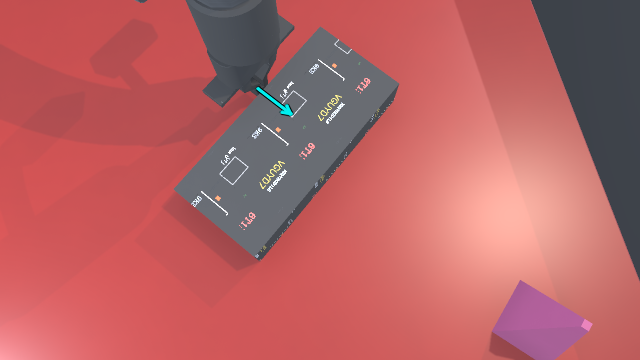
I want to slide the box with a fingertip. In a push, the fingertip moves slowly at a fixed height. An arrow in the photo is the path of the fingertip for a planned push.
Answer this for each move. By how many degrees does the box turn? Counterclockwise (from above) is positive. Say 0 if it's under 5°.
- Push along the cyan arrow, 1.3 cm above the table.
-8
